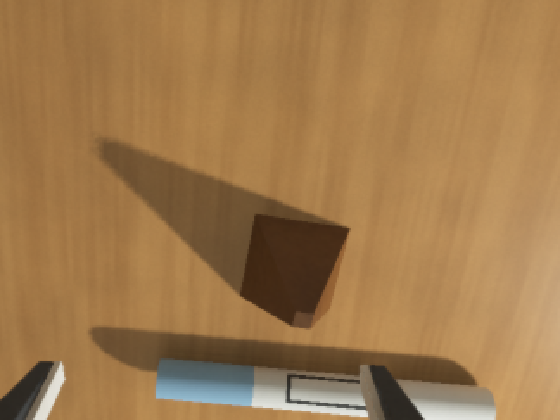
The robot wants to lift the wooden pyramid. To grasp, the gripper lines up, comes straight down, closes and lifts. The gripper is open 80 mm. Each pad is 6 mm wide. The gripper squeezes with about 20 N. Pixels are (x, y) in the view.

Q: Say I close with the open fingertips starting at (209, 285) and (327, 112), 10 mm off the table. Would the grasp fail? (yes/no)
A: yes
